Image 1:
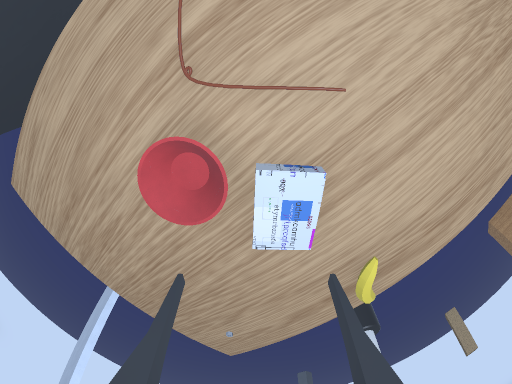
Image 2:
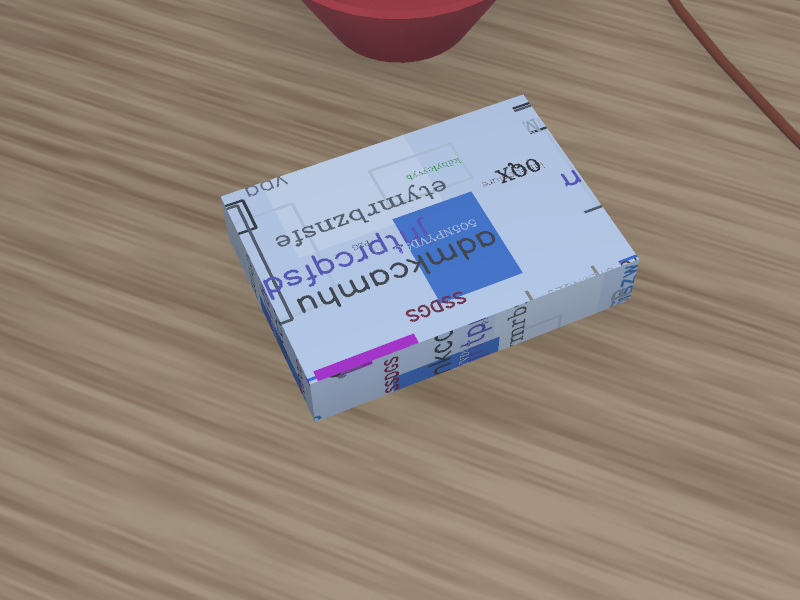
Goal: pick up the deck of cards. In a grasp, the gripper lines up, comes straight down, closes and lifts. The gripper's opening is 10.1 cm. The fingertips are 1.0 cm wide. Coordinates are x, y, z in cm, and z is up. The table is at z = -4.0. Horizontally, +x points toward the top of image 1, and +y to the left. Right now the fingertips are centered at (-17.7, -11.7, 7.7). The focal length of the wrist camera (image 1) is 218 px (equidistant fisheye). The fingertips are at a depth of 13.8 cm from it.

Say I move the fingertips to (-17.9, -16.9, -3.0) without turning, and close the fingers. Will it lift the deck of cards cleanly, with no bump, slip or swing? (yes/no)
no

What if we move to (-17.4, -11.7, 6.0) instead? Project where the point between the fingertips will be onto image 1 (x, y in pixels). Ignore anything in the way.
(256, 259)

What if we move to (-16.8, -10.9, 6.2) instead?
(245, 255)
